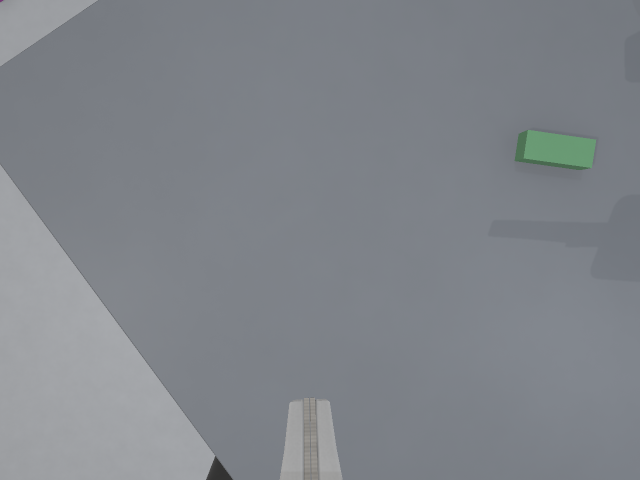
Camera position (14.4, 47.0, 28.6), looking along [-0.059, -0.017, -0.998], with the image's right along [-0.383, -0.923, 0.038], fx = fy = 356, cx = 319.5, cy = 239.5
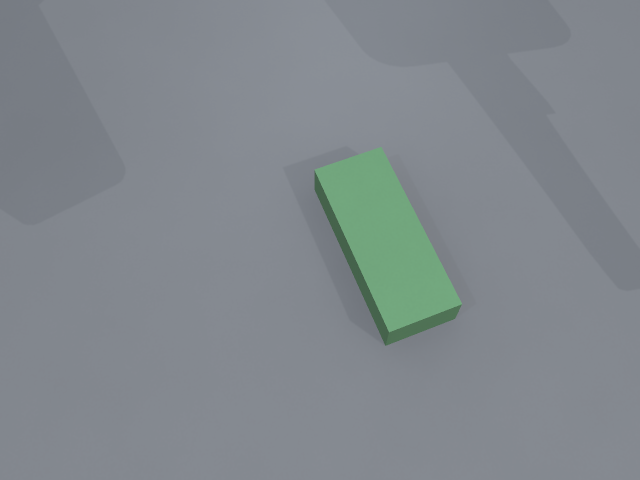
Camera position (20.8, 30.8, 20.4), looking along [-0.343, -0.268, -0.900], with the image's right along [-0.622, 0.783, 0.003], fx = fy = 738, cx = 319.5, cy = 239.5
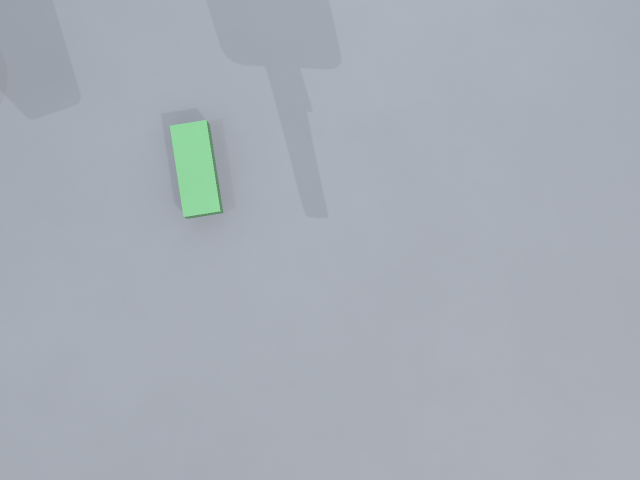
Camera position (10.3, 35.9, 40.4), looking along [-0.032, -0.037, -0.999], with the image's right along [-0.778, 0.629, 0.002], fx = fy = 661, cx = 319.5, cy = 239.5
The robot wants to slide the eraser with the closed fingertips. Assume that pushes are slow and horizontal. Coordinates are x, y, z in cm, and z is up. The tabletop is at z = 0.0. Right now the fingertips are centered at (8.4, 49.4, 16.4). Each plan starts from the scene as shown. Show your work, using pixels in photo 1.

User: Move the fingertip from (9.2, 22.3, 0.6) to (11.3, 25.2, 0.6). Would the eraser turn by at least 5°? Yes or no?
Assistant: Center of mass: (554, 150)
Path: (614, 165) to (571, 155)
The line of the push goes through the center of mass.
That leaves almost no lever to turn it.
Answer: No

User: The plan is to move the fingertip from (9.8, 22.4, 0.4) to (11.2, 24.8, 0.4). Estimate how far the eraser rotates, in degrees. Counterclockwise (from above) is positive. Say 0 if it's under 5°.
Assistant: Center of mass: (554, 150)
Path: (609, 159) to (575, 154)
The line of the push goes through the center of mass.
That leaves almost no lever to turn it.
Answer: 0

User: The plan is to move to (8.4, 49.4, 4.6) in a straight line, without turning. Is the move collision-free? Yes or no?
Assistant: Path of the gripper's tip: (309, 408) to (308, 318)
Height above the table: 16.4 cm to 4.6 cm
Nothing is in the way.
Answer: Yes

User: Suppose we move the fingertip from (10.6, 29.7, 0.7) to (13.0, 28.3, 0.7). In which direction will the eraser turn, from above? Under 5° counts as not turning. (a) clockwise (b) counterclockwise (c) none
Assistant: Center of mass: (554, 150)
Path: (525, 183) to (530, 149)
Looking along the push, its line passes 2.0 cm left of the center of mass.
Pushing on the left turns it clockwise.
Answer: a
